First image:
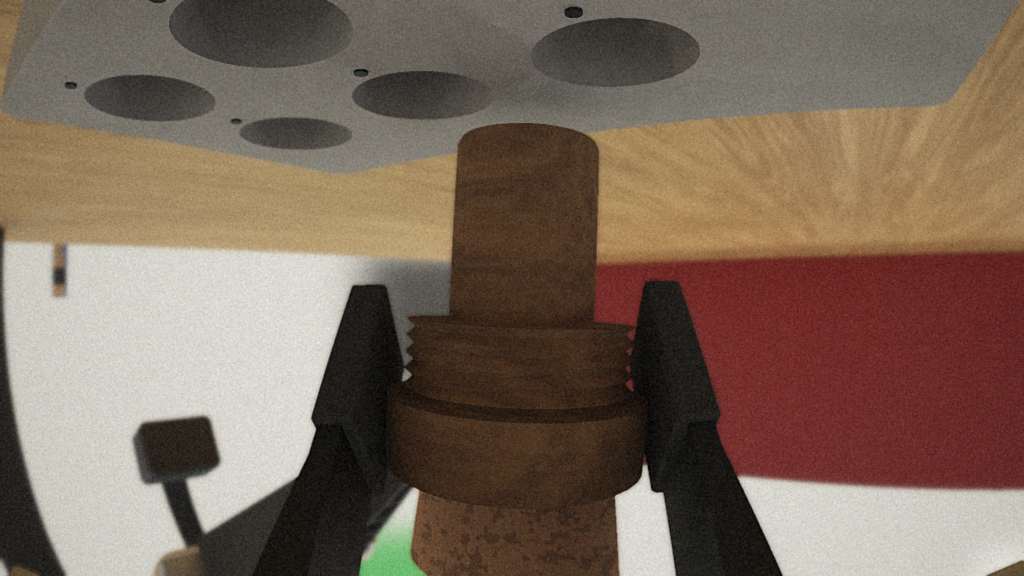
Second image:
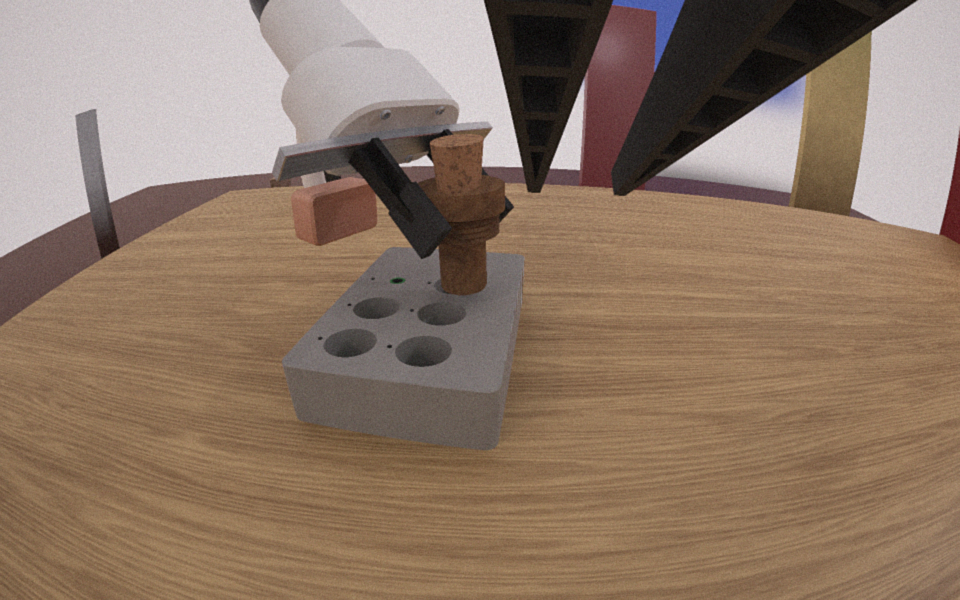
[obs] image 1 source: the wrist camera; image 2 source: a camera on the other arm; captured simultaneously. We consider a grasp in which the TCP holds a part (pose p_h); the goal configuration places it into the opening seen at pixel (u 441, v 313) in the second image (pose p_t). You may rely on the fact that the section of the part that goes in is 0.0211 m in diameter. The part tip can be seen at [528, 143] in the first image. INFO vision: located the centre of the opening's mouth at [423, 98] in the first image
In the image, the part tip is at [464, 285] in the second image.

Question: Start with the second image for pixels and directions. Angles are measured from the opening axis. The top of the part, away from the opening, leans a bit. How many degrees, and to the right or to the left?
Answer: 2° to the left
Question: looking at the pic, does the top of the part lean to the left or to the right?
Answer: left
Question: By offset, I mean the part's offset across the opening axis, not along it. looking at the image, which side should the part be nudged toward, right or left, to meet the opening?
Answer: left
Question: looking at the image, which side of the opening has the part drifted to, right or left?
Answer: right
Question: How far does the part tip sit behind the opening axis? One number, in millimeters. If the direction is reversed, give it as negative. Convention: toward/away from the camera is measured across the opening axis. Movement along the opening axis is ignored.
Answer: 12.3
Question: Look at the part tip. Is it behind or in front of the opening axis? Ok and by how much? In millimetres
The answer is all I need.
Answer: behind, 12.3 mm
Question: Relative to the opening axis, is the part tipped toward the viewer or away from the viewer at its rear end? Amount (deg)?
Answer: toward, 2 deg
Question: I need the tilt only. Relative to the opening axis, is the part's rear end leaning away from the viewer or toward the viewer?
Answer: toward
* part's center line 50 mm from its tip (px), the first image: [513, 476]
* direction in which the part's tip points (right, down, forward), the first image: [0.04, -1.00, 0.01]
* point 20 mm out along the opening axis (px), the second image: [440, 271]
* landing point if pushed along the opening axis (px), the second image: [464, 300]
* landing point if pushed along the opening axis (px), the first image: [527, 94]
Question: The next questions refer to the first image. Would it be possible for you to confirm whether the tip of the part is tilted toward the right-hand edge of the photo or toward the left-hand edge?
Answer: It is tilted toward the right-hand edge.
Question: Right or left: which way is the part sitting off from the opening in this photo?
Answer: right
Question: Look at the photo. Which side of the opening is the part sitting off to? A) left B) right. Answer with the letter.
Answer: B
